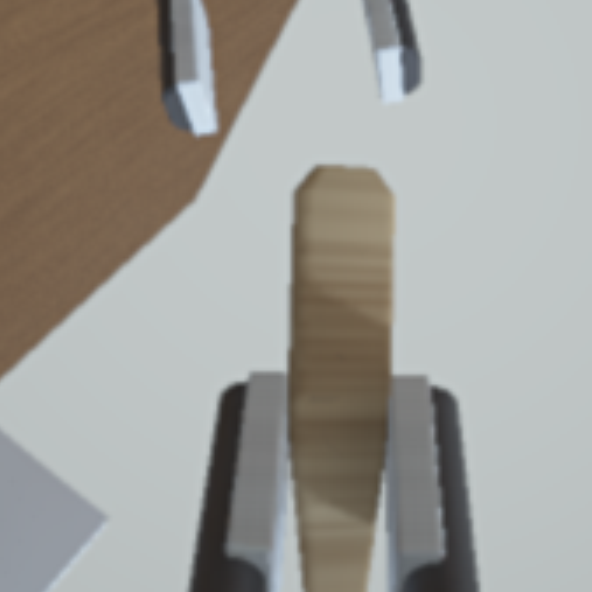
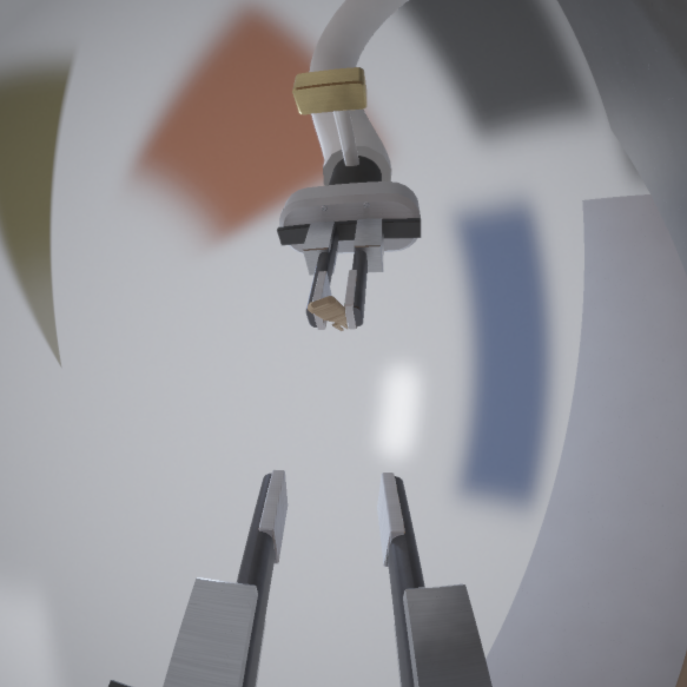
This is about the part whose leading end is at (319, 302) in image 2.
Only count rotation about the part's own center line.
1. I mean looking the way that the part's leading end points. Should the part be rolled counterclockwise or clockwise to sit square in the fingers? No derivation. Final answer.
counterclockwise
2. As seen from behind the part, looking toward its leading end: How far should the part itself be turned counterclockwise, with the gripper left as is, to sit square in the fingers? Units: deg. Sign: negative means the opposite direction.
18
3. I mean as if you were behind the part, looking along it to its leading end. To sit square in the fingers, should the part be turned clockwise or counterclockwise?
counterclockwise
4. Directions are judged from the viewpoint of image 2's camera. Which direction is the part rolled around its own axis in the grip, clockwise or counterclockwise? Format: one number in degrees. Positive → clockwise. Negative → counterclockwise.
-18
